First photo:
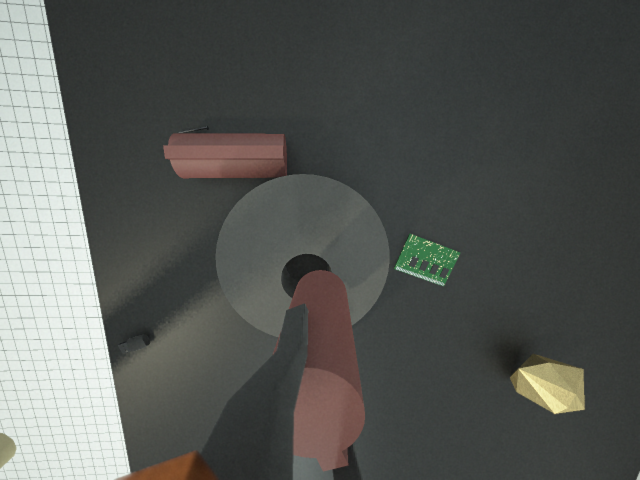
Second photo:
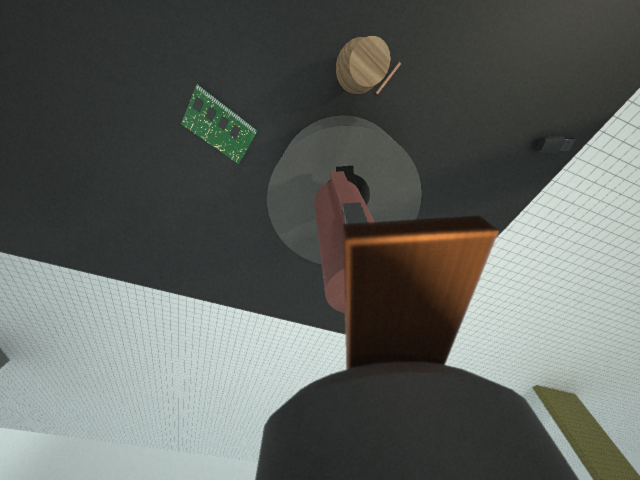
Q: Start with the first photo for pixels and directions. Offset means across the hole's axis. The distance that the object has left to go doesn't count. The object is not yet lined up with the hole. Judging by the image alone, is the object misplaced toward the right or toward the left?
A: Toward the right

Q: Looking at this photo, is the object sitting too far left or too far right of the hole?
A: It's sitting too far right.

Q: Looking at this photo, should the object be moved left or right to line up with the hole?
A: It should be moved left.

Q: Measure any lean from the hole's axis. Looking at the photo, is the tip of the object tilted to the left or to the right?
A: To the right.

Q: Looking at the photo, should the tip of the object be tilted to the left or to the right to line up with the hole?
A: To the left.

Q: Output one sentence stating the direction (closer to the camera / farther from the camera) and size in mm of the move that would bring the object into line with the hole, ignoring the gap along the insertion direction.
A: Move it 4.0 mm closer to the camera.

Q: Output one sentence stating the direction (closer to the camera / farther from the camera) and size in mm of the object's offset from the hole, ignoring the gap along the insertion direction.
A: The object is 4.0 mm farther from the camera.
